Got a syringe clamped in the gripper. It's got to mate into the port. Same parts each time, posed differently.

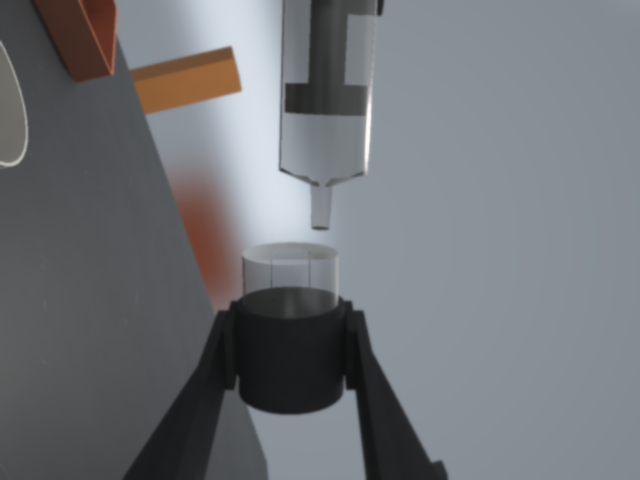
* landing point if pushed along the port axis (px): (320, 241)

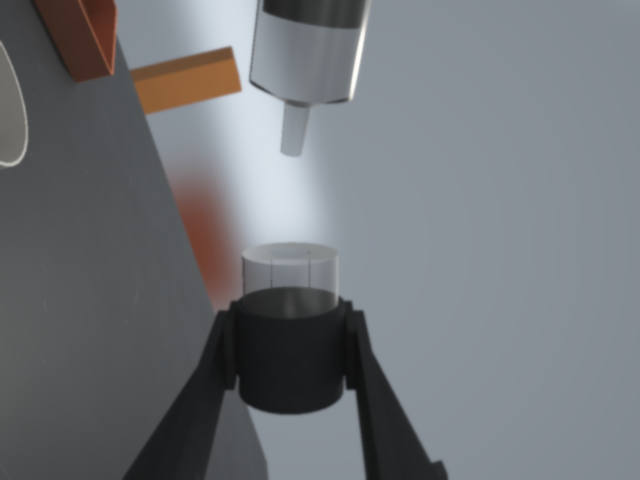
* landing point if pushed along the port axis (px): (291, 257)

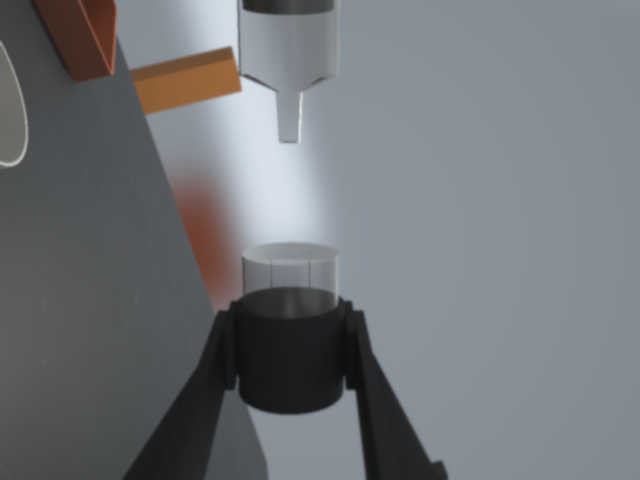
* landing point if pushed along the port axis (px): (290, 252)

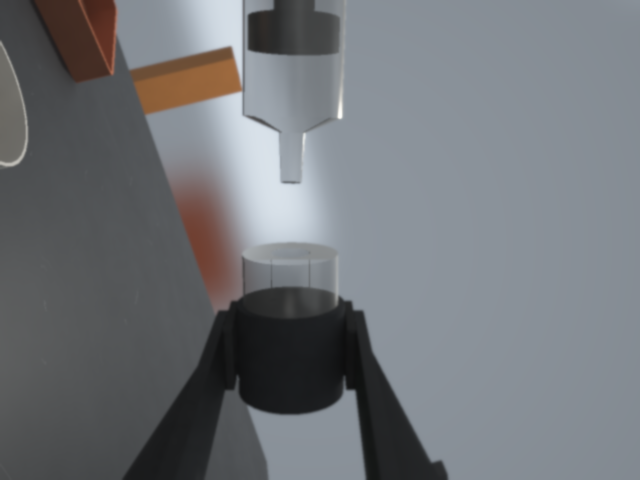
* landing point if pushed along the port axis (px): (291, 255)
